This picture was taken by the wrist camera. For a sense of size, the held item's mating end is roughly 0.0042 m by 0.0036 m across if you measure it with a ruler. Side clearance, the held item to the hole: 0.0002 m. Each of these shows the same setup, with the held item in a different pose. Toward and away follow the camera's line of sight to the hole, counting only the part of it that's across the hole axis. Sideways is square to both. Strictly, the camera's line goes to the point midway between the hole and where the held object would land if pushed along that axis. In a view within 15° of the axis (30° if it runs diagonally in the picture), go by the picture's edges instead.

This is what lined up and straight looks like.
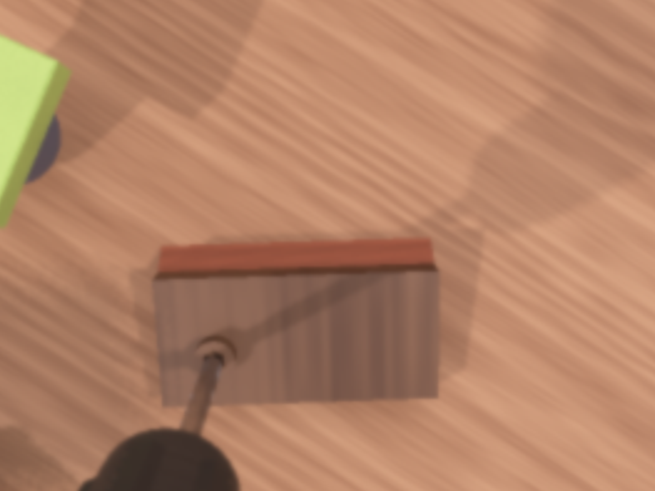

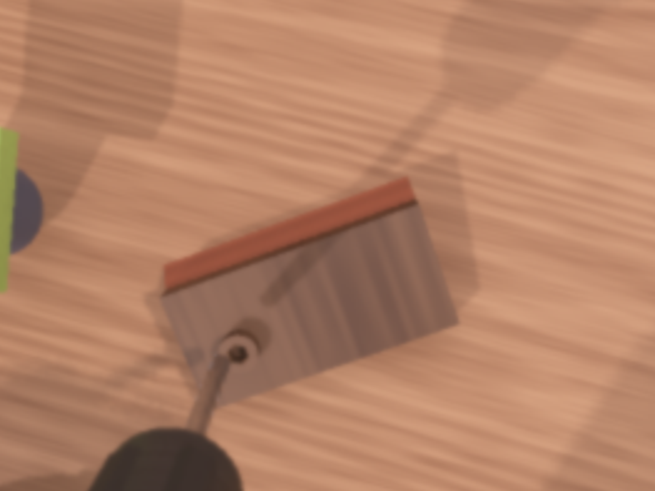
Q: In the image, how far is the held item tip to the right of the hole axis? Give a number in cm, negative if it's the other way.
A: -0.3

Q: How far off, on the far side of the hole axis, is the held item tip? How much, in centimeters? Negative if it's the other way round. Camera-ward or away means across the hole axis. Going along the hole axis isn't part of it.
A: -0.1

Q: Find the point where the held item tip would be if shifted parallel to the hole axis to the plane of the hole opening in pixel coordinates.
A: (226, 347)

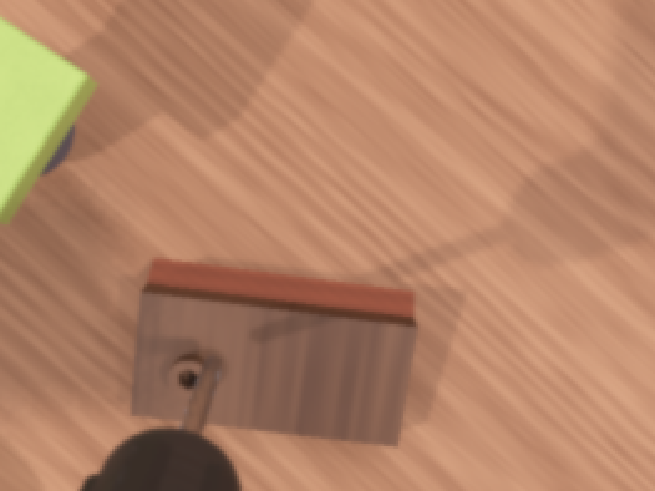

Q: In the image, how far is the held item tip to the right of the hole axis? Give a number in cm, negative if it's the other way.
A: 0.4

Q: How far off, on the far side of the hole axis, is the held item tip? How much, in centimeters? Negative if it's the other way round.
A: -0.8

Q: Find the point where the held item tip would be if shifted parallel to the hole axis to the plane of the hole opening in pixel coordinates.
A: (216, 355)

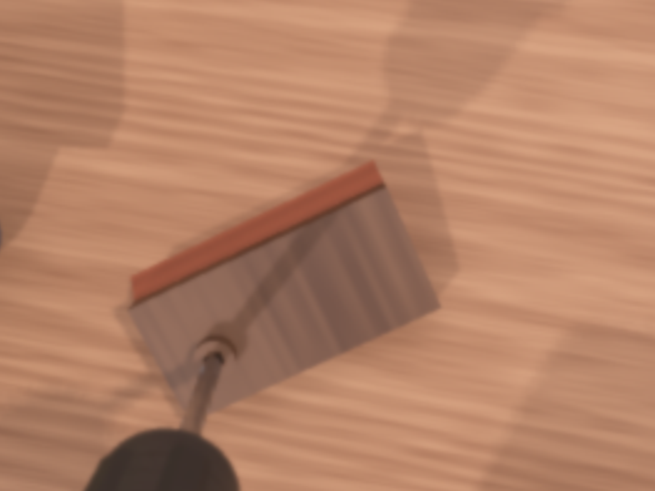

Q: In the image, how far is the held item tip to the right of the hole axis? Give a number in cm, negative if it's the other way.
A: 0.0

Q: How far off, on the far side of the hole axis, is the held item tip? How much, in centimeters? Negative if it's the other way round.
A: 0.0

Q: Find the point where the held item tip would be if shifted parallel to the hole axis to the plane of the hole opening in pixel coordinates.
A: (213, 361)

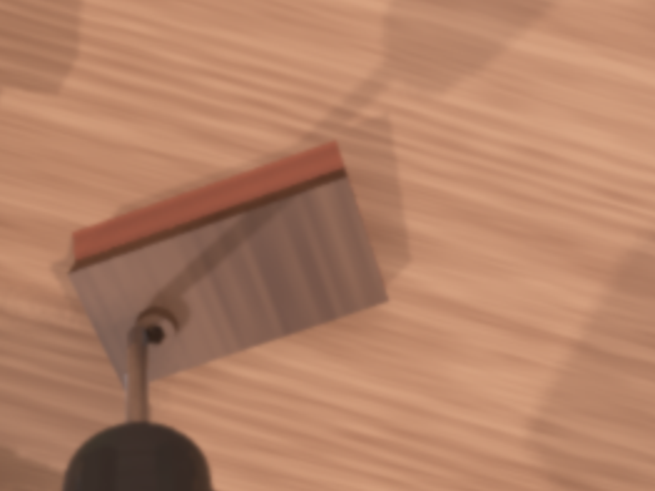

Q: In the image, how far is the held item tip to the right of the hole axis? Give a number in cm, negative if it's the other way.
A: -0.3

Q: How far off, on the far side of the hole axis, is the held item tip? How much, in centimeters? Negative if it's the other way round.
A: 0.0

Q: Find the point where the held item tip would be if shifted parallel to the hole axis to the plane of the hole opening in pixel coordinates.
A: (138, 330)

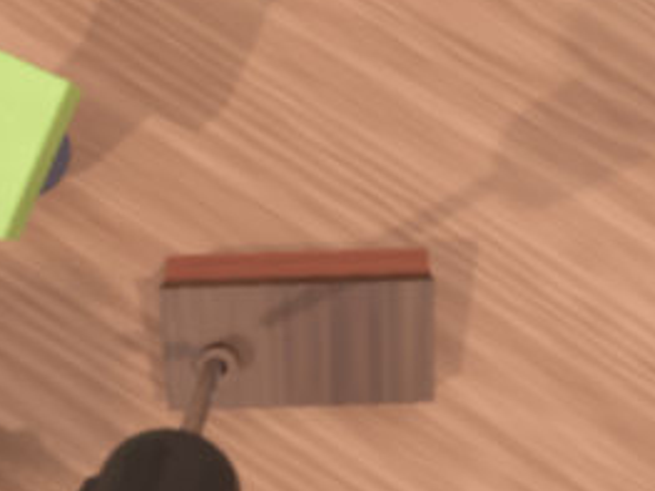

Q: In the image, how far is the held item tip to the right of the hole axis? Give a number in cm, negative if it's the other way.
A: -0.1

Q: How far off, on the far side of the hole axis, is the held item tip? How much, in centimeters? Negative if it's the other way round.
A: -0.4

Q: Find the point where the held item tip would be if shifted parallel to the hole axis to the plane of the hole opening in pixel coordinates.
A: (217, 351)

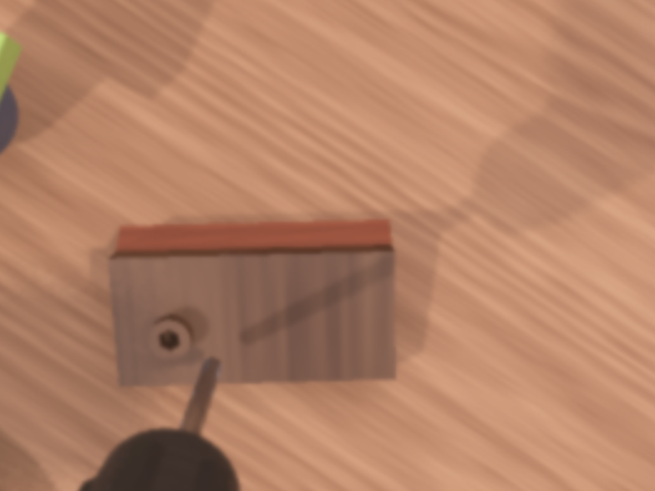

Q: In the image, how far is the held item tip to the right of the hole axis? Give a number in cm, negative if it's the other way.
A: 1.1

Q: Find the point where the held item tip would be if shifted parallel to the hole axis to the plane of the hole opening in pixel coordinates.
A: (214, 359)

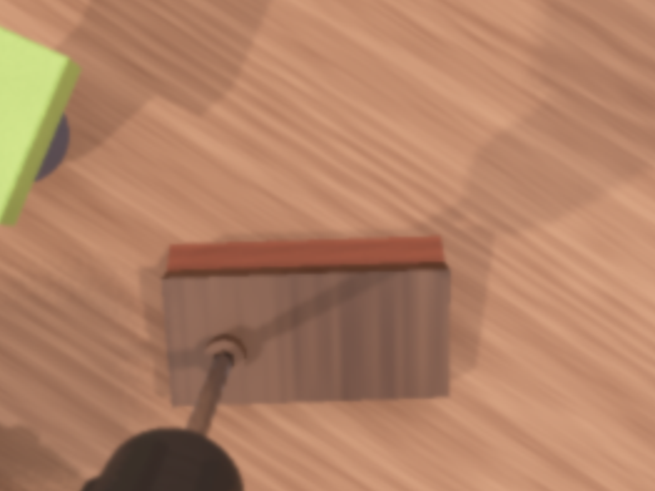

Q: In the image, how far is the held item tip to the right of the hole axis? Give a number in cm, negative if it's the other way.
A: 0.0

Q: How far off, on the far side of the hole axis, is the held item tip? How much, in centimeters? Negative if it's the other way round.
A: 0.0

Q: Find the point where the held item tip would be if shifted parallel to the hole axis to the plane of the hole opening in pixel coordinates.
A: (223, 361)
